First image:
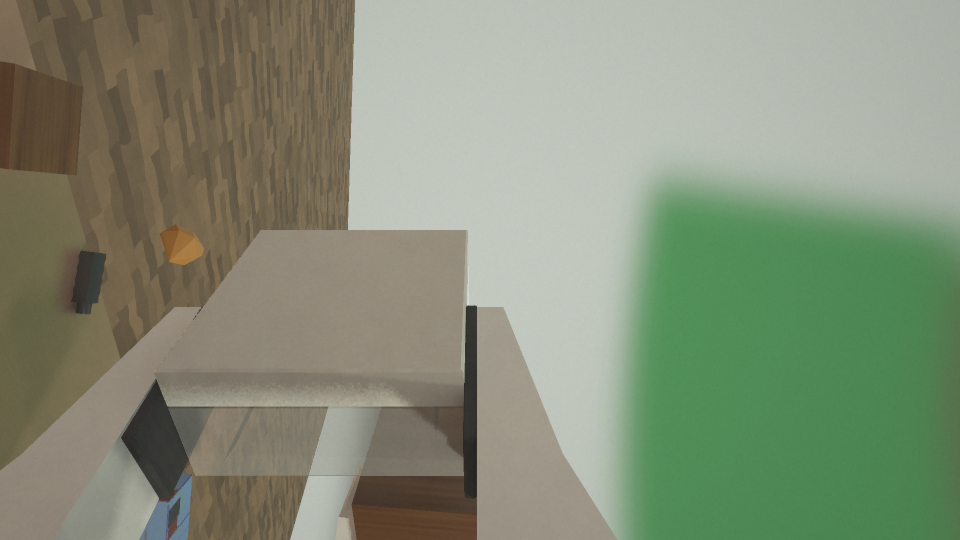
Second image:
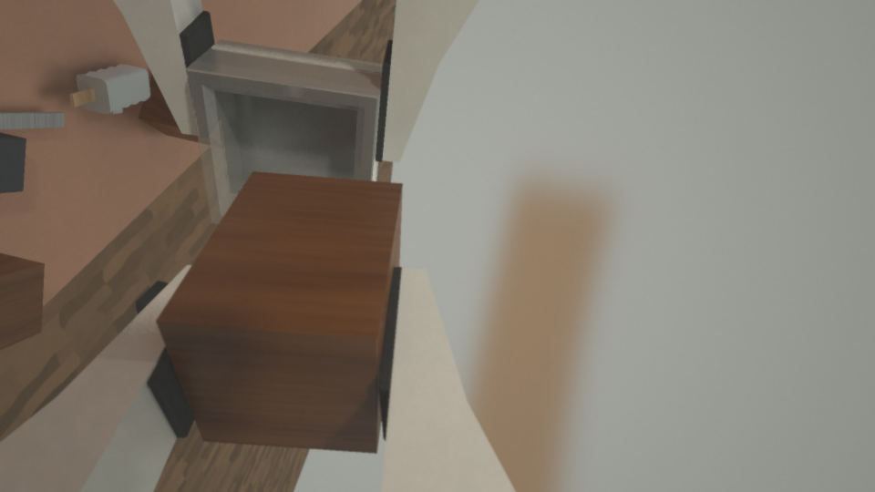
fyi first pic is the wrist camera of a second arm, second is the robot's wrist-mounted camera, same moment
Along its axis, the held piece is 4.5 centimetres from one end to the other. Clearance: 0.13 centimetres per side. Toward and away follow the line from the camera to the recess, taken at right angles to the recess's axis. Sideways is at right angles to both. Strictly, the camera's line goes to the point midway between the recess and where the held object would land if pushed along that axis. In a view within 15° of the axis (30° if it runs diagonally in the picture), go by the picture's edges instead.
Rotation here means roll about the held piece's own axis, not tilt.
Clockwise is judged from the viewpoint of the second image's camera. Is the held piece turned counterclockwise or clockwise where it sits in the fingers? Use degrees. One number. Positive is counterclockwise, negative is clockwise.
-3

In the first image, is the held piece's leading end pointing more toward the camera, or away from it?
toward
